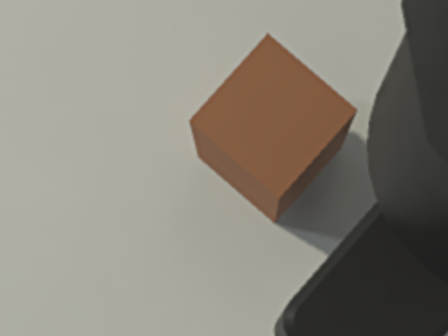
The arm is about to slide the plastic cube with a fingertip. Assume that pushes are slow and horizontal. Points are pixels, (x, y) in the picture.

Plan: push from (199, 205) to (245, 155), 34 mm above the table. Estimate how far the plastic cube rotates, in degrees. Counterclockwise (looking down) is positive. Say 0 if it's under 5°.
0
